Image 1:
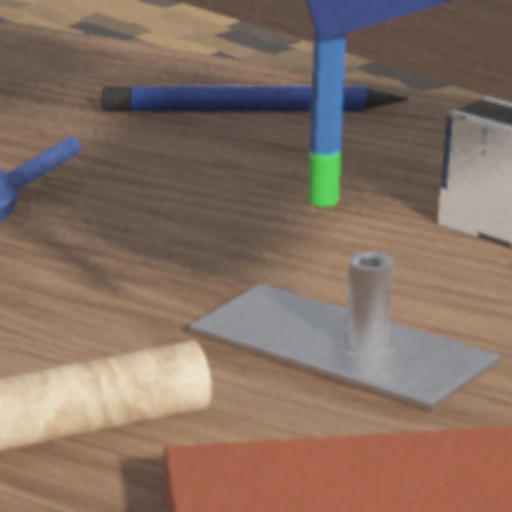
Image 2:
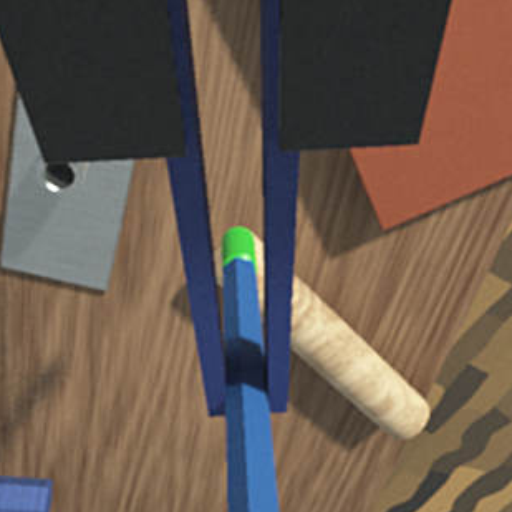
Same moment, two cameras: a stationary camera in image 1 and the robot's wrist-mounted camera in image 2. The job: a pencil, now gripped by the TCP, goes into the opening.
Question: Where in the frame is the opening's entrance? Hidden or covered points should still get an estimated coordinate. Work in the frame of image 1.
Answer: [371, 260]
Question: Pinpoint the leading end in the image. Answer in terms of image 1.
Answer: [322, 203]
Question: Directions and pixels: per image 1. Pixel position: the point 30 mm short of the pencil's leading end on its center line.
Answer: [327, 82]
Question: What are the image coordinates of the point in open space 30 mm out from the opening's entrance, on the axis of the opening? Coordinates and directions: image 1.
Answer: [377, 154]
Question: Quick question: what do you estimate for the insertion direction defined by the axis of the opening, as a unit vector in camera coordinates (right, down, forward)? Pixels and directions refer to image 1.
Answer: [0.07, 0.82, 0.57]
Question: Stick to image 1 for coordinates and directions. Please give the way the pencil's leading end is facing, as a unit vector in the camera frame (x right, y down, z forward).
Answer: [0.07, 0.82, 0.57]
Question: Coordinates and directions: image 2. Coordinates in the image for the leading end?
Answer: [237, 240]
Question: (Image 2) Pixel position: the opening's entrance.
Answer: [59, 175]
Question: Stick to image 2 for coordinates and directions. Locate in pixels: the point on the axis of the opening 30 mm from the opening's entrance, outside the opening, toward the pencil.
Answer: [34, 230]
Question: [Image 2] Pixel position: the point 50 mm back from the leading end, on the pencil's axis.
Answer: [246, 389]
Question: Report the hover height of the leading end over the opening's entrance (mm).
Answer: 33.9 mm
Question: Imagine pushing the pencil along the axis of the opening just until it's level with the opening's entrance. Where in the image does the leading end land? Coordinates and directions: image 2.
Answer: [234, 177]
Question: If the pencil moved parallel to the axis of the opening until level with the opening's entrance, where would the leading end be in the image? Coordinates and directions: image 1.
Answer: [317, 328]
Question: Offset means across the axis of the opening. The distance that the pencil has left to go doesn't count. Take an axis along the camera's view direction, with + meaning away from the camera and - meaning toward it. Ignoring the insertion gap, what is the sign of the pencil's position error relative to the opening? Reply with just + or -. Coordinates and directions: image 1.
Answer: -
